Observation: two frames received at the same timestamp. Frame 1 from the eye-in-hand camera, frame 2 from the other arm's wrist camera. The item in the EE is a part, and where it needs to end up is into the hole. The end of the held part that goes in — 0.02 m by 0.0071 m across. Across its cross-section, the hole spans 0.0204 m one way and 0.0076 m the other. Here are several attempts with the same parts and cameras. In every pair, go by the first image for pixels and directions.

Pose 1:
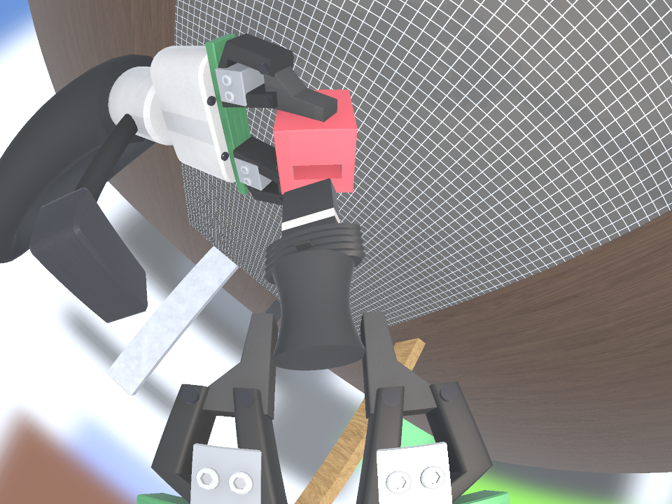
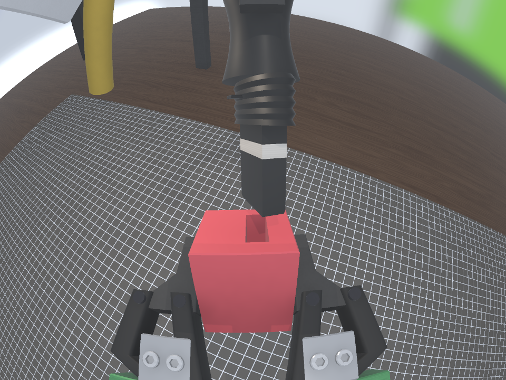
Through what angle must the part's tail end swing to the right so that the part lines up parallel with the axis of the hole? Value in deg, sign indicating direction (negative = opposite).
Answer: -2
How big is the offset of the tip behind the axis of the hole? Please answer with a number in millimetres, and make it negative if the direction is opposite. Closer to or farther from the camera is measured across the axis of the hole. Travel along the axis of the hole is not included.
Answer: +1.7
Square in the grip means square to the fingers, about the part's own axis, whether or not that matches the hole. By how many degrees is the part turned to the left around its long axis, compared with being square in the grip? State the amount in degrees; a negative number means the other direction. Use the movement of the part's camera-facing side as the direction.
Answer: +19
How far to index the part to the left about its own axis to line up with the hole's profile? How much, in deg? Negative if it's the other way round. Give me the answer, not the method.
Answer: -19
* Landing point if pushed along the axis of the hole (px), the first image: (309, 175)
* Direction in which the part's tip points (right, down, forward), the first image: [-0.08, -0.80, 0.60]

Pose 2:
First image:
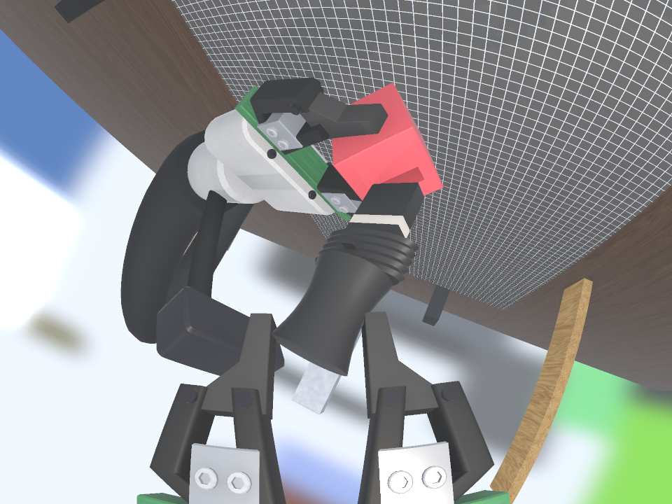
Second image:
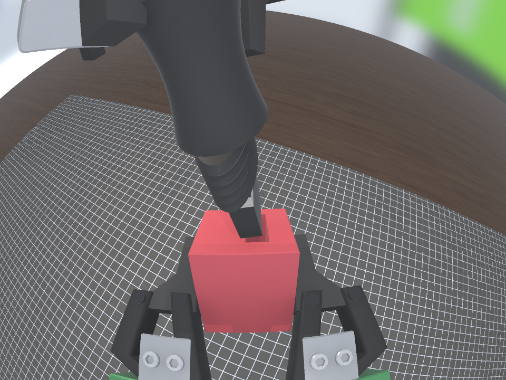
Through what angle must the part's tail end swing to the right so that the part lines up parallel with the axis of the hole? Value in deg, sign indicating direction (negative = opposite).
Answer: +31
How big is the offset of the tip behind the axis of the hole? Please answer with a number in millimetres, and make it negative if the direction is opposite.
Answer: -1.8
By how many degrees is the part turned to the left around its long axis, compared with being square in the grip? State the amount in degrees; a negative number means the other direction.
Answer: +33
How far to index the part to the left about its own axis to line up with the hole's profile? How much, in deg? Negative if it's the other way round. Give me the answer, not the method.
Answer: +2
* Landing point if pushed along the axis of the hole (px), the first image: (396, 180)
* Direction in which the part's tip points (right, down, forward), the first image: [0.47, -0.78, 0.42]

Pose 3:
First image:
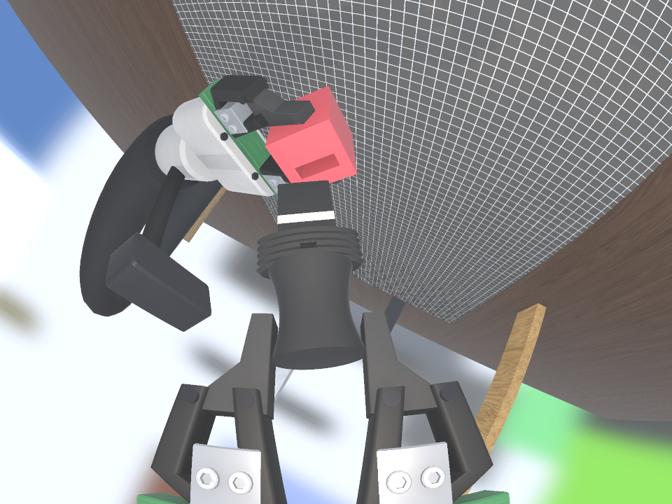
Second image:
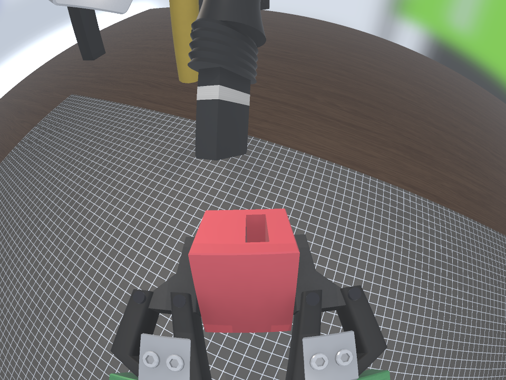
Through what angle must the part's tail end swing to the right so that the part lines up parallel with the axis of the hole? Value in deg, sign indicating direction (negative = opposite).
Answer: -6
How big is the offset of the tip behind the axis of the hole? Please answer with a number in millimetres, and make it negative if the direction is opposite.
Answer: -8.4
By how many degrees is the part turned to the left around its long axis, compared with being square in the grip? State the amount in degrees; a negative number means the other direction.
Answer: 0
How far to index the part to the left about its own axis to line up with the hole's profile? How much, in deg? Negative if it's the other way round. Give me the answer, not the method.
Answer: +24
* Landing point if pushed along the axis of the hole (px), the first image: (306, 151)
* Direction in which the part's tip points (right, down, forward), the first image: [-0.12, -0.81, 0.57]

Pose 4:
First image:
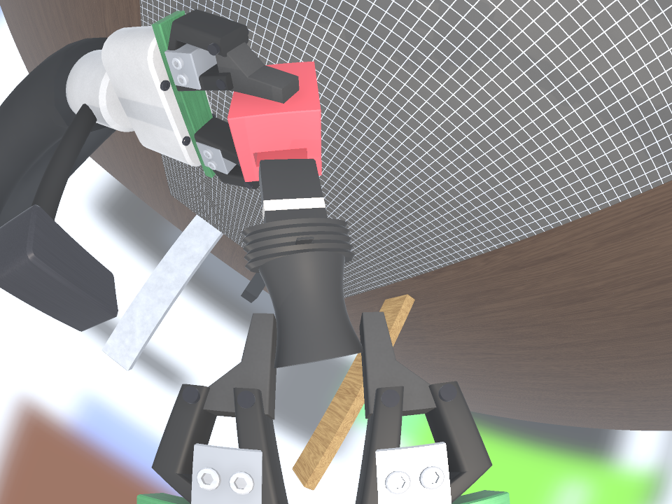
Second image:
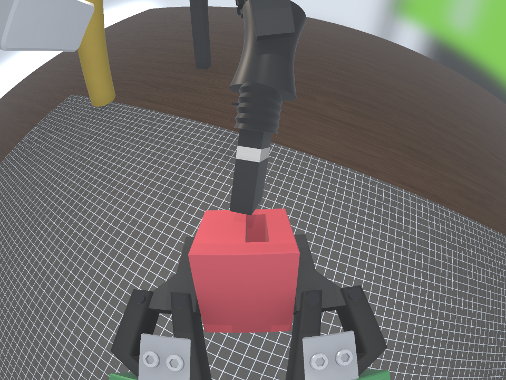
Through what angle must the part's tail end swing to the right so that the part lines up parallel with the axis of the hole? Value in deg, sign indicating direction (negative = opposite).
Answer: -6
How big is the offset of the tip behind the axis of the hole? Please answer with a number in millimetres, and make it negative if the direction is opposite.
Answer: -3.2
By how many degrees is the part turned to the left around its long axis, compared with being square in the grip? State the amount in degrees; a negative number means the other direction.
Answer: -14
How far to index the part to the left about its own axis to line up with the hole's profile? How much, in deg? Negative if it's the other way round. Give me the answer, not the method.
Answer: +13
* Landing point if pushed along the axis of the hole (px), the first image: (286, 151)
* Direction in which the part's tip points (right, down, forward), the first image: [-0.20, -0.92, 0.33]

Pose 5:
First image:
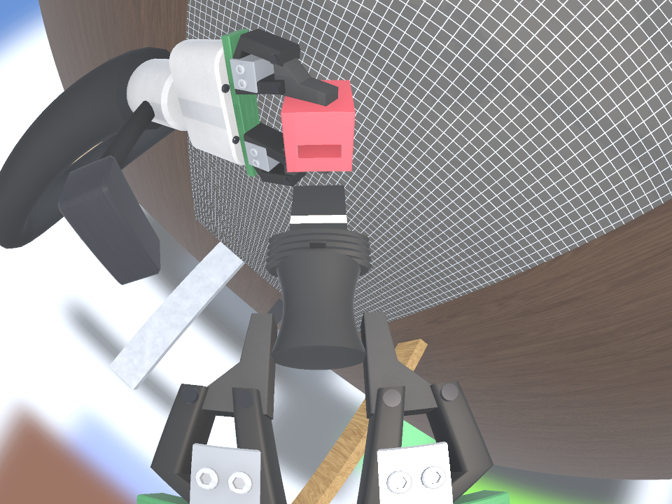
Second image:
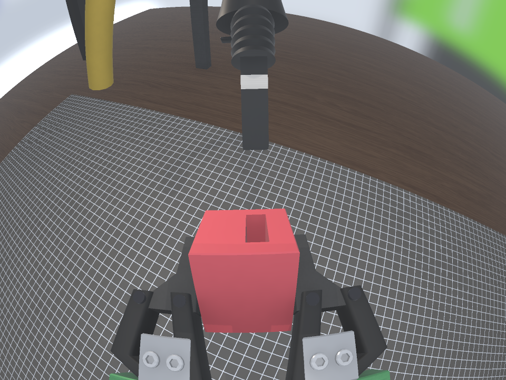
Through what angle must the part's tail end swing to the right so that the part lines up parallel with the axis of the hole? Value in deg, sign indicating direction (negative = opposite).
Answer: 0
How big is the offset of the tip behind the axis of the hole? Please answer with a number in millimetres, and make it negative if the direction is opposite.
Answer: 0.0
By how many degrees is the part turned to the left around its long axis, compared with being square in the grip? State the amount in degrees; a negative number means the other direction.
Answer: 0
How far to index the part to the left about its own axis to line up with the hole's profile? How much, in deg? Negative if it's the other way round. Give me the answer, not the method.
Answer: 0
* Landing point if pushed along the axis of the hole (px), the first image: (319, 151)
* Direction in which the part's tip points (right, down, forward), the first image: [-0.03, -0.79, 0.61]

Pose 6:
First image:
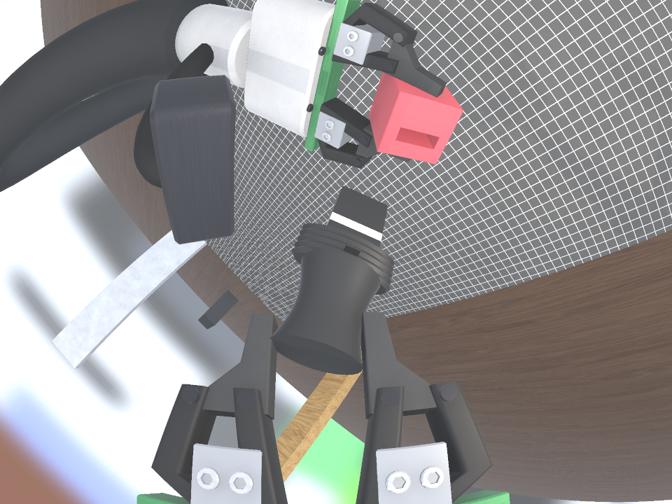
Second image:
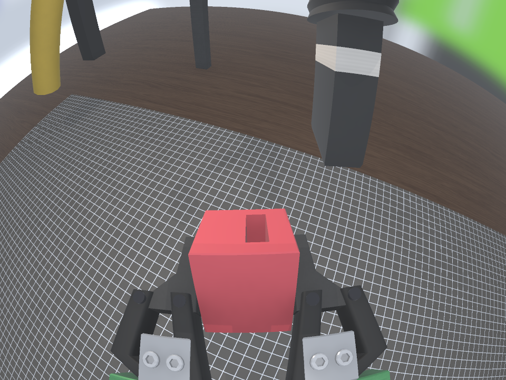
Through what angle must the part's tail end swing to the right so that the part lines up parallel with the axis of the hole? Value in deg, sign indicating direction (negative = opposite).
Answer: +14
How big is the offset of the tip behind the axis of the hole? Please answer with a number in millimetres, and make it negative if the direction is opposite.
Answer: +0.6
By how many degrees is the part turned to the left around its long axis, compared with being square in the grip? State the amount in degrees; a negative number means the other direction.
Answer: -19
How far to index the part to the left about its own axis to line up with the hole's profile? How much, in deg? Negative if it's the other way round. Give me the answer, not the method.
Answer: +7
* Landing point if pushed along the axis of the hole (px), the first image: (356, 154)
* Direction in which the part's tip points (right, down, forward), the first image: [0.24, -0.73, 0.64]
